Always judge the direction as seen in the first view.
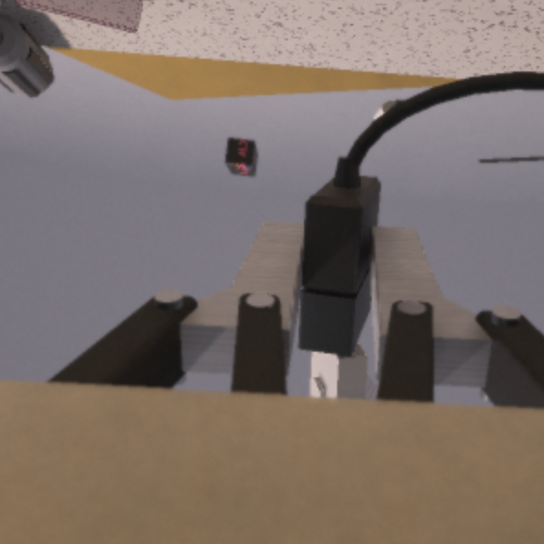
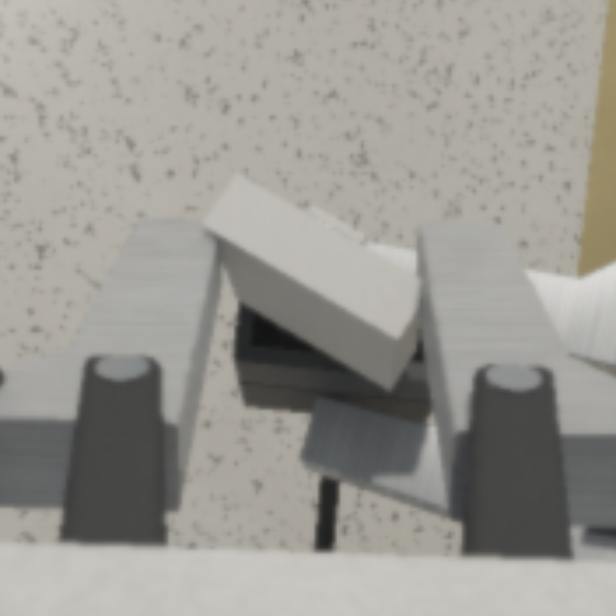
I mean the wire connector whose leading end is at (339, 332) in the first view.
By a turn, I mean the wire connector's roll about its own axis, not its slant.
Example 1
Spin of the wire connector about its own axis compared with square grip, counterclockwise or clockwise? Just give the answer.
counterclockwise
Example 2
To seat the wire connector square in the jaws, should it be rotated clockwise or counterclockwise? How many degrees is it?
clockwise, 31°
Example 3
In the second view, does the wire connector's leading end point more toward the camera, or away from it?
away
